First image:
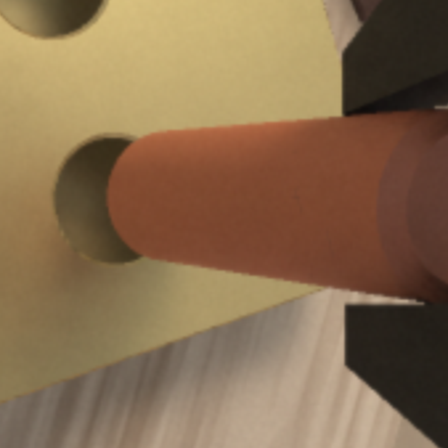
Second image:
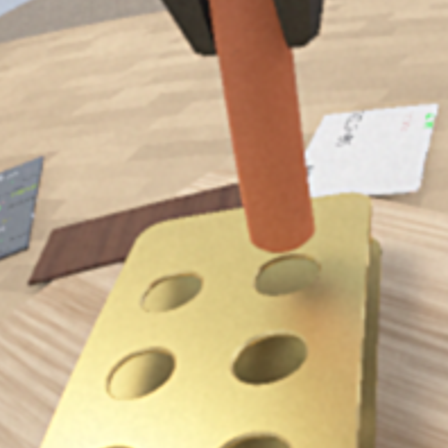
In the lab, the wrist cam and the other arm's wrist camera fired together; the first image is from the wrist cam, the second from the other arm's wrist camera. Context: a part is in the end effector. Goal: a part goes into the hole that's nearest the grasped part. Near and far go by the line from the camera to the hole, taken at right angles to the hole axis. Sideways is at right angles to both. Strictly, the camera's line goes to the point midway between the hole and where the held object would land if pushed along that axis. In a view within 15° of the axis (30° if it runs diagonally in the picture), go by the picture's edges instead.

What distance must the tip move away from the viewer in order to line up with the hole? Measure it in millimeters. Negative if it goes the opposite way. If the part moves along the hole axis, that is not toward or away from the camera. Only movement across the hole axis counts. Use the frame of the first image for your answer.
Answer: -3.9
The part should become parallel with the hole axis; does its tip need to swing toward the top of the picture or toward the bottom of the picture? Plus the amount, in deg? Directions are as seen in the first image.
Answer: 6° down
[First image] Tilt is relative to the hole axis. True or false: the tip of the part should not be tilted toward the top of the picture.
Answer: True
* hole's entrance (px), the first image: (116, 200)
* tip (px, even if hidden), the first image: (163, 196)
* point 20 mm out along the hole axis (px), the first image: (163, 189)
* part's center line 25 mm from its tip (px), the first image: (235, 198)
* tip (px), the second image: (283, 238)
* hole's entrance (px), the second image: (285, 273)
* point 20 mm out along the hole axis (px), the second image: (268, 215)
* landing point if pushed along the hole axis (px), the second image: (291, 266)
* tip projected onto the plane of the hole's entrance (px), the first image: (140, 201)
